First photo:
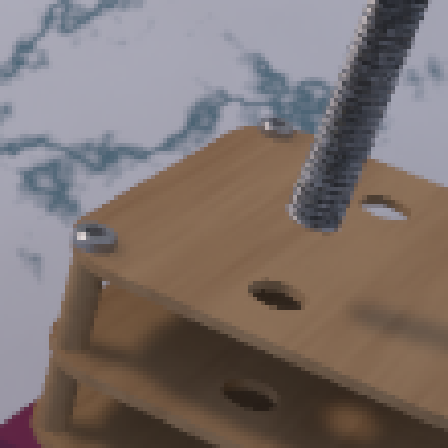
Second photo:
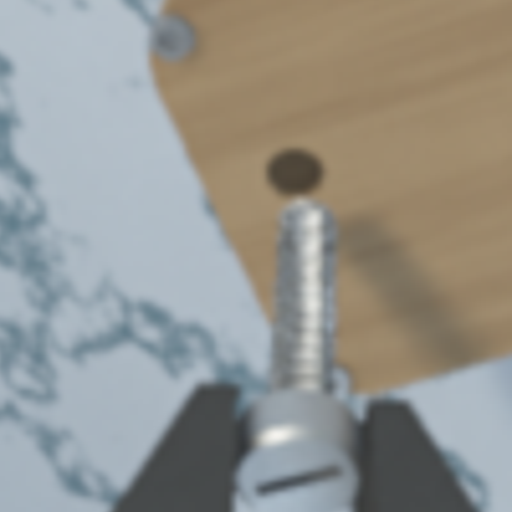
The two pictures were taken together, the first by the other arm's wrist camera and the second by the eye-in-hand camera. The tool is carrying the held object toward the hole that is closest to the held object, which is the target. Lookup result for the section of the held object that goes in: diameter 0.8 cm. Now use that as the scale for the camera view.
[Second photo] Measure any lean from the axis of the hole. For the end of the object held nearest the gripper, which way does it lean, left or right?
right
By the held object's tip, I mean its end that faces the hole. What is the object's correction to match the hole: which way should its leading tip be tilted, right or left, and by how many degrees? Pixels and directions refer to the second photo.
Right, 2 degrees
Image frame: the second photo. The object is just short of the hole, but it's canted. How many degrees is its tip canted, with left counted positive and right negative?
+2°
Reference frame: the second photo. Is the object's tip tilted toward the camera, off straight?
Yes.
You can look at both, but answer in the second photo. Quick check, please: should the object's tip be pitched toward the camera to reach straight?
No
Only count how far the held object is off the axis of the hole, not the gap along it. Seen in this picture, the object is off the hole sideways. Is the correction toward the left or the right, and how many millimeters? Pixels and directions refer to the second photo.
Toward the left, 2 mm
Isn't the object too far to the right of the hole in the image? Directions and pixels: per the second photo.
Yes
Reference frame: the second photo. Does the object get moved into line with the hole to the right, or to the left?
left
